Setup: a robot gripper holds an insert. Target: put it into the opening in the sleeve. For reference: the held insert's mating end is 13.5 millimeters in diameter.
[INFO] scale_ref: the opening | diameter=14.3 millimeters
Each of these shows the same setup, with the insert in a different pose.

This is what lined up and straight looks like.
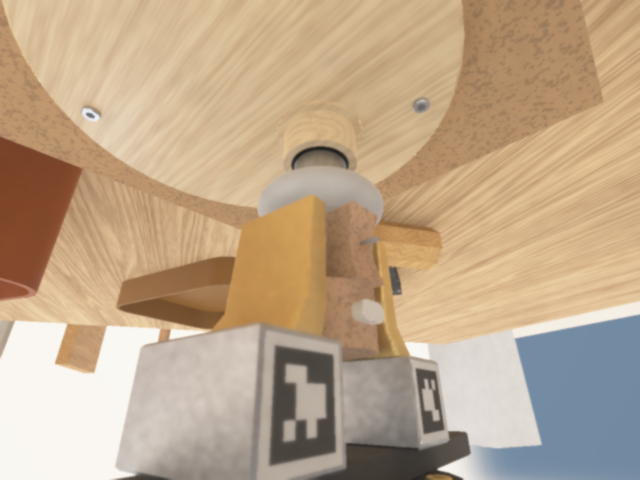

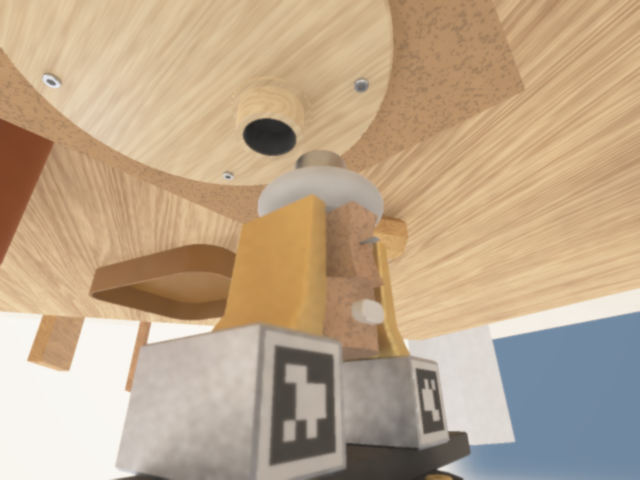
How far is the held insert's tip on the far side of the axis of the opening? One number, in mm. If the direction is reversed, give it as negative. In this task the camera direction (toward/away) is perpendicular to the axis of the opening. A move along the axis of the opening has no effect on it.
-3.8
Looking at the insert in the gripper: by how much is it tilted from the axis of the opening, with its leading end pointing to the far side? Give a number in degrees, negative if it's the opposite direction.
0

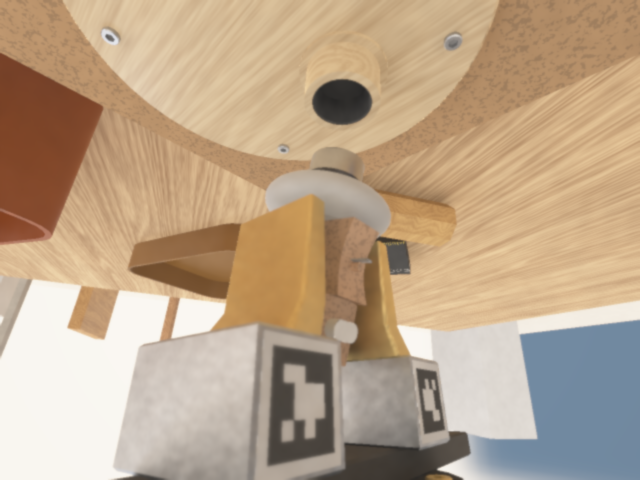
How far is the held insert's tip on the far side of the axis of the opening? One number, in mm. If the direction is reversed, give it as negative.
5.6
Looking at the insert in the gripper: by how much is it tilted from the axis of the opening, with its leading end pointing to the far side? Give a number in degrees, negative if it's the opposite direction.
-6

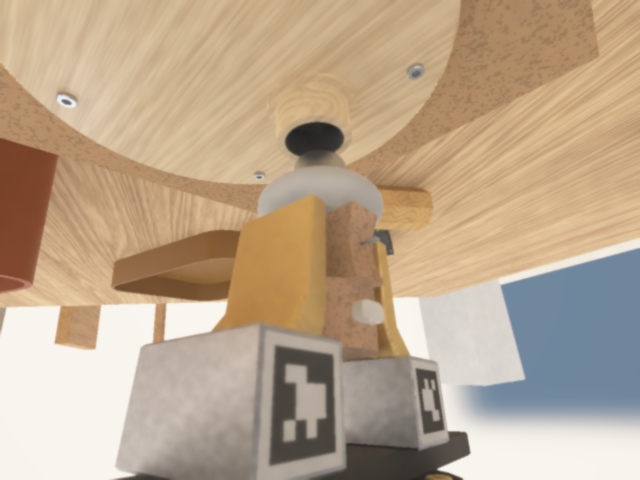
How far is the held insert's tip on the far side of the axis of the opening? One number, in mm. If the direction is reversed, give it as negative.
4.1
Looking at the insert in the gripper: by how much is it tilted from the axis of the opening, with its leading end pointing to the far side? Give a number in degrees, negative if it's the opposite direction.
7

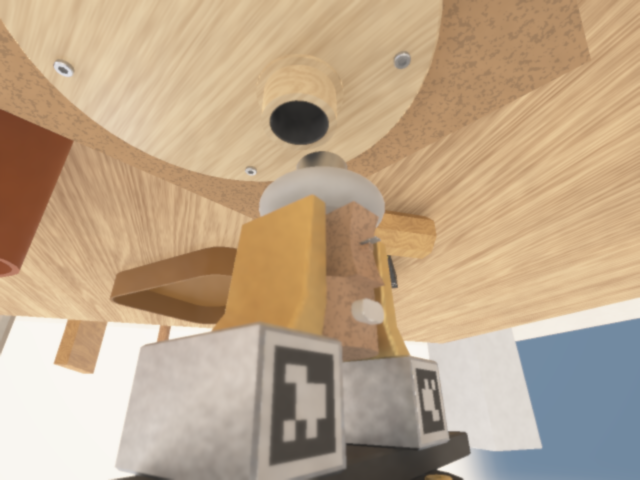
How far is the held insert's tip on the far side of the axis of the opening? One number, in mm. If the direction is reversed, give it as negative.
6.9
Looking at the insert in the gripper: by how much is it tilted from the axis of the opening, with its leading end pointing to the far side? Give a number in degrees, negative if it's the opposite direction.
1

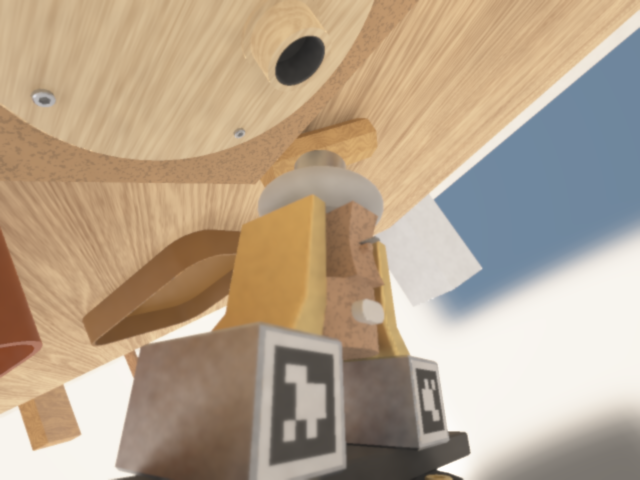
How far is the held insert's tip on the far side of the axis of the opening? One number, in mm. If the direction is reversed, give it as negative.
3.0
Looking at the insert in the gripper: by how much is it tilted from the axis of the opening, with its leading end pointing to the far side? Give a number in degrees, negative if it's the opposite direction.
22

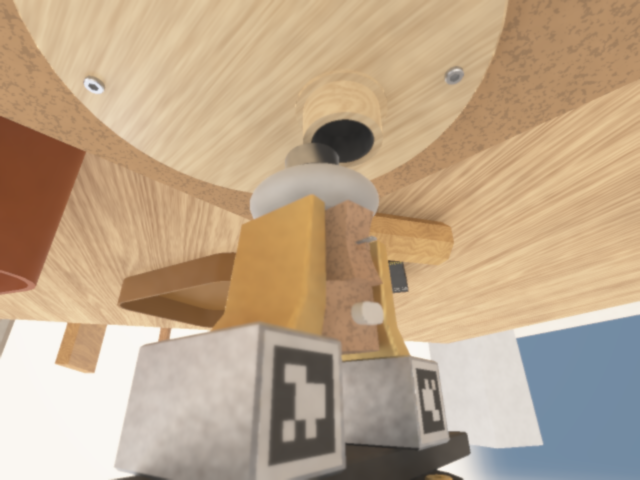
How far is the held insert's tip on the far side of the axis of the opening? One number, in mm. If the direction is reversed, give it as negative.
4.5
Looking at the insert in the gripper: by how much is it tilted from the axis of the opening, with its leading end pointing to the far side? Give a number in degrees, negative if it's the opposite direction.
-5

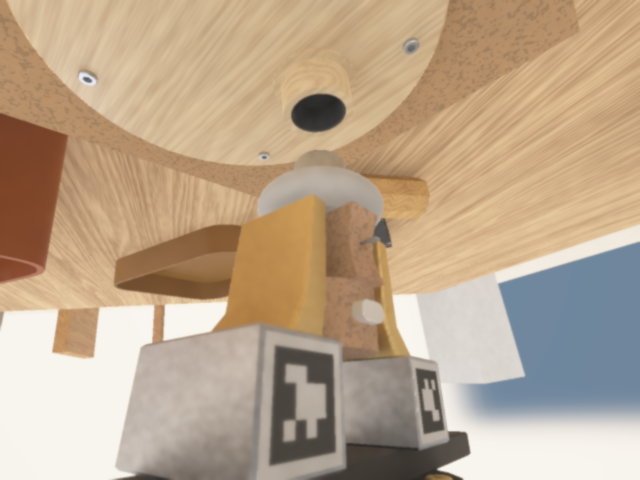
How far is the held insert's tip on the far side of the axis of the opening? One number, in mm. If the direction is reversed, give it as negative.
1.3
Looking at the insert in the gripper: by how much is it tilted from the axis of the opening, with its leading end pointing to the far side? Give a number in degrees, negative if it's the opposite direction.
6
